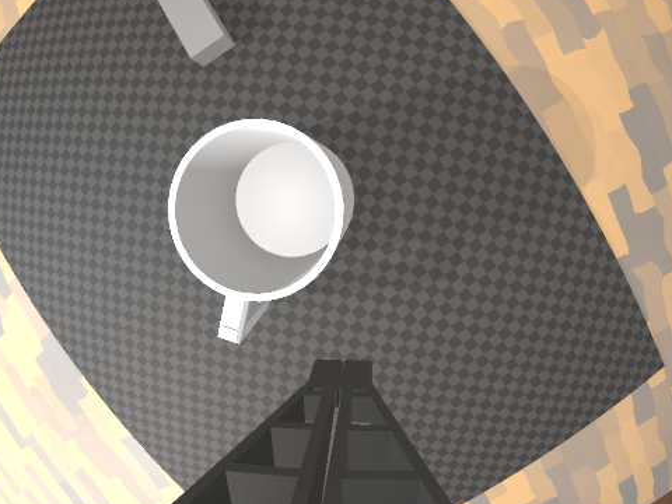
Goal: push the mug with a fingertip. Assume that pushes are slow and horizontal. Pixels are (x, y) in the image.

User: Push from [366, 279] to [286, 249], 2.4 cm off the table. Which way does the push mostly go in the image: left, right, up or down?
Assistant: left

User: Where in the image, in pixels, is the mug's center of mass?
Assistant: [275, 214]

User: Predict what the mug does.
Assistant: It slides, and turns clockwise by about 35° (seen from above).
